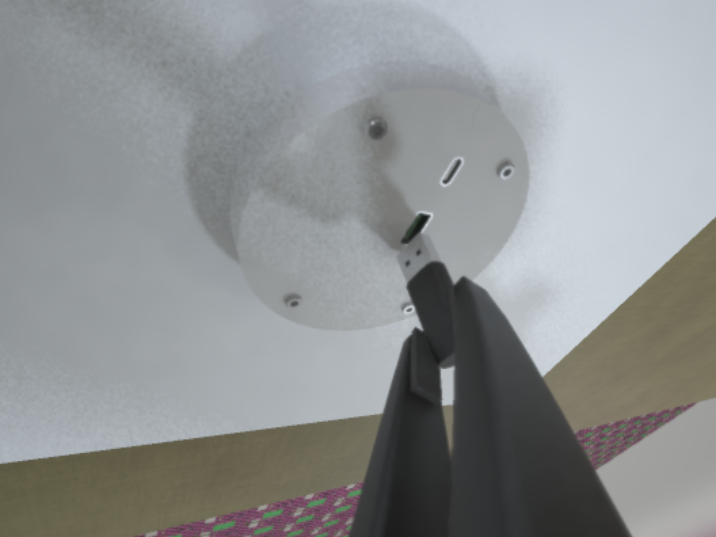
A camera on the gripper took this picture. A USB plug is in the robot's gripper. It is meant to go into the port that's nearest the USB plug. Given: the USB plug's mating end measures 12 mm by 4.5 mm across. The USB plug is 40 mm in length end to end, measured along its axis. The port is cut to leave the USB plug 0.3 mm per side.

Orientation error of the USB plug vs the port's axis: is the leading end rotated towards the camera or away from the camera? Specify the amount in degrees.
Towards, 3 deg

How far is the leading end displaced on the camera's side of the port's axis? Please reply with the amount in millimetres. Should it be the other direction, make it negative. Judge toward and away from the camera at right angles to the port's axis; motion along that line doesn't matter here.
-3.2

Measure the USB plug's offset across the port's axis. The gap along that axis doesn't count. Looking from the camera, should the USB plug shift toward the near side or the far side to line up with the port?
Near side

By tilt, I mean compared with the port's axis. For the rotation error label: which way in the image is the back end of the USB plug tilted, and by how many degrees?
Left, 4°

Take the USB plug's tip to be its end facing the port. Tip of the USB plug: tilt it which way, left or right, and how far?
4° to the left
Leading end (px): [412, 245]
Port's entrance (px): [415, 229]
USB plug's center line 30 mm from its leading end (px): [445, 324]
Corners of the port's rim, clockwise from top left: [419, 212], [432, 214], [412, 245], [400, 243]
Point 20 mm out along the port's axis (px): [441, 275]
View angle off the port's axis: 48 deg
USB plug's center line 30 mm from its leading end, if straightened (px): [451, 318]
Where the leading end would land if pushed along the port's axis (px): [409, 240]
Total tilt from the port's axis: 5 deg
